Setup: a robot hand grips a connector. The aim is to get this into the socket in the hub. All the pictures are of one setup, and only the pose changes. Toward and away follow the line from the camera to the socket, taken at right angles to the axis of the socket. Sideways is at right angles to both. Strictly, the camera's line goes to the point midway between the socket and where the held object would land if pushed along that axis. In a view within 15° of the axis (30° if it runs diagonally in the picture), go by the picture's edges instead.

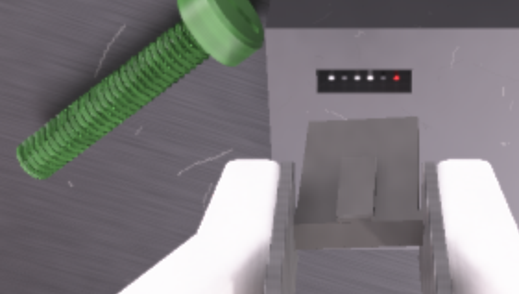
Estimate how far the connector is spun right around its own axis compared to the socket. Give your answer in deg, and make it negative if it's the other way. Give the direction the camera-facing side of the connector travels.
-6
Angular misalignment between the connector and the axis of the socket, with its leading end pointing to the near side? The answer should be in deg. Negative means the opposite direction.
10
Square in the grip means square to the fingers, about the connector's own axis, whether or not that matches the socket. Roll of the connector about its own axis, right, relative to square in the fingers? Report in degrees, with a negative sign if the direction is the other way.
-6
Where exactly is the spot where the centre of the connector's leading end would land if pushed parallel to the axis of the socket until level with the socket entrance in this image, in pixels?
(363, 60)
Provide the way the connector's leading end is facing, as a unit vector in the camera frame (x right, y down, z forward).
[0.05, -0.64, 0.76]
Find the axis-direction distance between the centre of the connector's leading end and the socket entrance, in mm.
25.5 mm

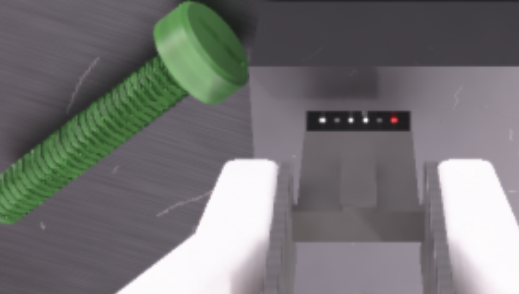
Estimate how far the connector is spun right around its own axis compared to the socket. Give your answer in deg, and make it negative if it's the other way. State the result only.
0
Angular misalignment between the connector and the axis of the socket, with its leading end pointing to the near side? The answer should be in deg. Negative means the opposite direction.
0
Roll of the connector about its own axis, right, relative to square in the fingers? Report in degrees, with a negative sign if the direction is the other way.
0
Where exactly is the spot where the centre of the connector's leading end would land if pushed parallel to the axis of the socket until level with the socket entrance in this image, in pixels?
(358, 124)
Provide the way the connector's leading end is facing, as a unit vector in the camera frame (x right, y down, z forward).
[0.00, -0.50, 0.87]
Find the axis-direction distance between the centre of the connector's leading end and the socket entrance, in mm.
6.3 mm

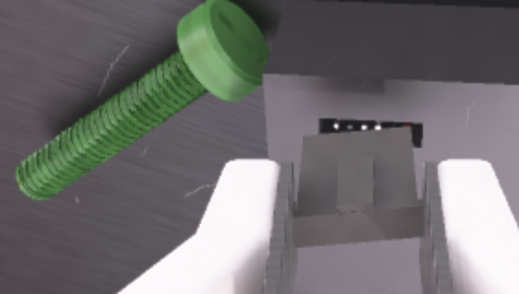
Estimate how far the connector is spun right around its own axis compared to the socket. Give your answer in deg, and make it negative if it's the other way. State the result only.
-6
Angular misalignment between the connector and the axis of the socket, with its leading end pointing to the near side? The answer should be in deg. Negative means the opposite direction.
-5
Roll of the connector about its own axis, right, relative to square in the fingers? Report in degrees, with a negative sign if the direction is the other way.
-6
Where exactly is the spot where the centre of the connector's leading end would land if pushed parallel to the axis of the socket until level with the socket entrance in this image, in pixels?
(361, 120)
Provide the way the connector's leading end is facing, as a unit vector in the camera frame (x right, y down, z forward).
[0.00, -0.50, 0.87]
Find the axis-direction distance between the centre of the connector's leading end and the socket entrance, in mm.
6.7 mm

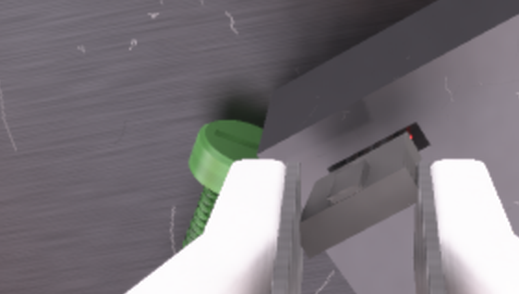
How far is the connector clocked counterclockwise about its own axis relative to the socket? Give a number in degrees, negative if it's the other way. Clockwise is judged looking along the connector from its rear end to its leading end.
0
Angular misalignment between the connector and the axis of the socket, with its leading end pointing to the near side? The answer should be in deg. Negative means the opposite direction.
-12
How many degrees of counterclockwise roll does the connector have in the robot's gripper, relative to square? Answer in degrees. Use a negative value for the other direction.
30
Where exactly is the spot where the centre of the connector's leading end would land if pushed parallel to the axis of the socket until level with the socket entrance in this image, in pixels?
(368, 151)
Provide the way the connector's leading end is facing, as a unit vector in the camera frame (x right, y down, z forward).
[0.08, -0.22, 0.97]
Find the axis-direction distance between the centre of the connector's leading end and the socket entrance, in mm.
6.2 mm

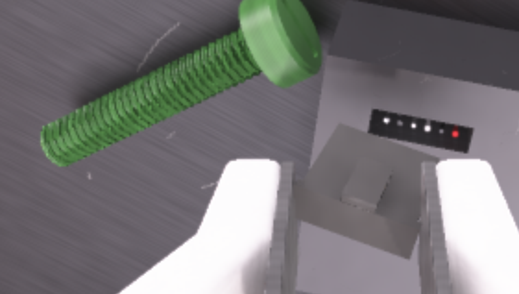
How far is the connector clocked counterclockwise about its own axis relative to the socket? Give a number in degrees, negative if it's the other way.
-6
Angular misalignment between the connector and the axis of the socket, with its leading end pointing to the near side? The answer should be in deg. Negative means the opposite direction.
-2
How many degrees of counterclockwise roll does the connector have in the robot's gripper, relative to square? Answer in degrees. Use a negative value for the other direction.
-15
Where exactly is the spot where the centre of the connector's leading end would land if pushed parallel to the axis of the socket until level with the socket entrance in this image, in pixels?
(390, 125)
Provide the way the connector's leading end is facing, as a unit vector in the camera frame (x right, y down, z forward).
[0.24, -0.40, 0.89]
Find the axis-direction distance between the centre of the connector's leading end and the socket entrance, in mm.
9.7 mm

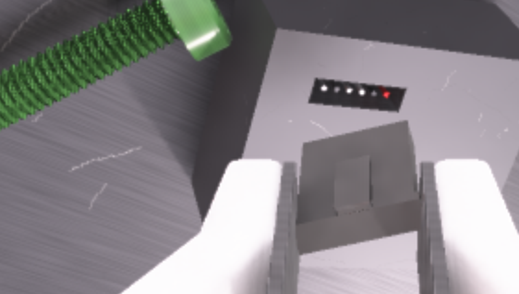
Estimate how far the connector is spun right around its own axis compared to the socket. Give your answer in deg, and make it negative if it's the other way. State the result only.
-31
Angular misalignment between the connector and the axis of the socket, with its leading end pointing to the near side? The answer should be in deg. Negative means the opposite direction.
-11
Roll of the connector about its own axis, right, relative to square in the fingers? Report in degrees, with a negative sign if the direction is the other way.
-15
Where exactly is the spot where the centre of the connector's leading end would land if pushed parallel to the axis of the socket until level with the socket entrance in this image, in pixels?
(332, 96)
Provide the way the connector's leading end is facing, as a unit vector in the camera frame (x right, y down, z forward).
[0.00, -0.50, 0.87]
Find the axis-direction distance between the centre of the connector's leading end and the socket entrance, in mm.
15.5 mm

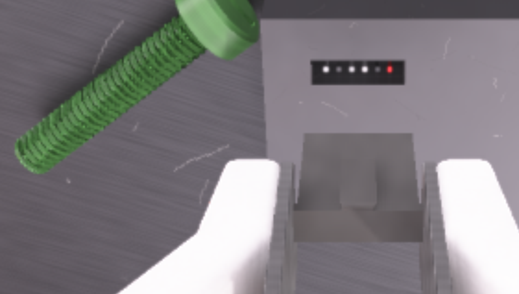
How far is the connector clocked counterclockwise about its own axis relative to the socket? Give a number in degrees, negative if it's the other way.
0
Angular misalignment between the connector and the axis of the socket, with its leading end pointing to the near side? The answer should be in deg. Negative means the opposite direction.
0
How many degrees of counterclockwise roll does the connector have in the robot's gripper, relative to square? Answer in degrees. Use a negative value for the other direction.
0
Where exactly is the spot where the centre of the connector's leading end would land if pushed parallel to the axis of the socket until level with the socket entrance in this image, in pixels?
(358, 72)
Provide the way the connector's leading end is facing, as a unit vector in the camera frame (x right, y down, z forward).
[0.00, -0.48, 0.88]
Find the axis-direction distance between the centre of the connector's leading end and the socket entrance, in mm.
27.9 mm

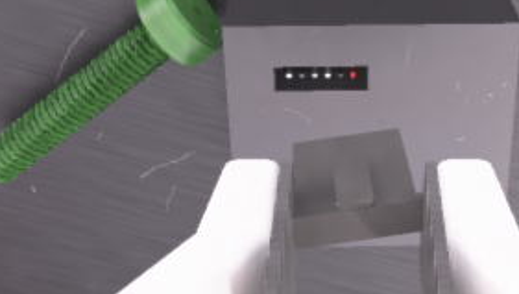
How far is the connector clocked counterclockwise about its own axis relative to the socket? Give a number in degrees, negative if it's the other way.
7
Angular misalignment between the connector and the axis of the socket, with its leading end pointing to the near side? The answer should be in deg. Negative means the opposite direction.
-2
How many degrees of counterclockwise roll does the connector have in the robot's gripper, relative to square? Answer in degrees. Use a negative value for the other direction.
7
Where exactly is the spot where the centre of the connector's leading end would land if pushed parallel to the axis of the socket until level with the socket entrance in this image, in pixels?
(344, 75)
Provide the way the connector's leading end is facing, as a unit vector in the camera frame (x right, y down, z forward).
[-0.08, -0.45, 0.89]
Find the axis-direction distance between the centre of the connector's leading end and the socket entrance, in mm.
27.8 mm
